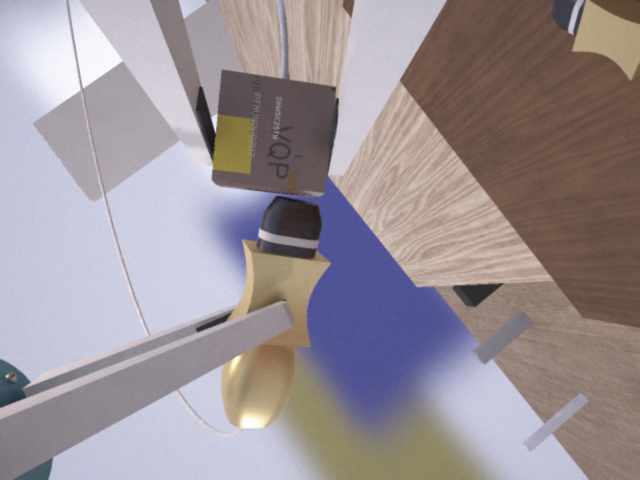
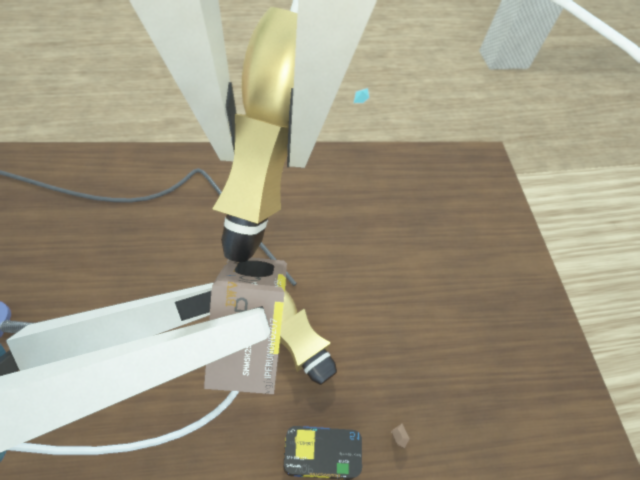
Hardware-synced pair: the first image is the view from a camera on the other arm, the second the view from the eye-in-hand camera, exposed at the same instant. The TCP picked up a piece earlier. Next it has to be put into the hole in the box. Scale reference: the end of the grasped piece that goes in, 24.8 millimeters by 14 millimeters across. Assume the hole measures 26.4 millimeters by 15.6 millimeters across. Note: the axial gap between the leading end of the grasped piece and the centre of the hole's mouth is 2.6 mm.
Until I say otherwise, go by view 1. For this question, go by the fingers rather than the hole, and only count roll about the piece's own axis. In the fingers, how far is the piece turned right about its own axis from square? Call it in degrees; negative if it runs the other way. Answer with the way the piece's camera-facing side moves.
+14

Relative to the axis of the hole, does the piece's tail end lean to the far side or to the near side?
far side

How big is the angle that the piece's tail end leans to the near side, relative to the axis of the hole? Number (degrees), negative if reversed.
-8

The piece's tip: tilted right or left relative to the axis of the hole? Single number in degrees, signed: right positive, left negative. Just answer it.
+6

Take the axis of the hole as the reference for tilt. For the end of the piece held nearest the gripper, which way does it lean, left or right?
left

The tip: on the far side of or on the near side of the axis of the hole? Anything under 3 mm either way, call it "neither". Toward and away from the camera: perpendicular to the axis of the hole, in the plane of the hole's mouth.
near side

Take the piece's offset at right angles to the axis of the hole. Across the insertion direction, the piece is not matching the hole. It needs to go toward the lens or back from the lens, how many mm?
Back from the lens, 7.4 mm.

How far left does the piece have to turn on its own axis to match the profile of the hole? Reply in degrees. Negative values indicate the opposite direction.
+13

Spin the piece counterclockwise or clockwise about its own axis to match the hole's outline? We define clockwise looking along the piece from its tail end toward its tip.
counterclockwise
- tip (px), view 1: [297, 200]
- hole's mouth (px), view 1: [273, 192]
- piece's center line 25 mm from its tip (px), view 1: [284, 260]
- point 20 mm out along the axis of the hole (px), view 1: [268, 240]
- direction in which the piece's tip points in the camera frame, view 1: [0.23, -0.96, -0.18]
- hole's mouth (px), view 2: [255, 268]
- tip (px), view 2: [239, 255]
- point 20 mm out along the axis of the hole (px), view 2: [259, 220]
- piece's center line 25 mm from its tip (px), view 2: [251, 200]
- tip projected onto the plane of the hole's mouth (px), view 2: [238, 260]
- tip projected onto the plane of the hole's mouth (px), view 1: [298, 194]

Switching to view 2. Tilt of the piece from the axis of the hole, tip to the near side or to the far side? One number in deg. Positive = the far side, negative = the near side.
+7

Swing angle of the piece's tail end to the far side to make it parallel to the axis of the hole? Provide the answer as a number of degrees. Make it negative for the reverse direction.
+7
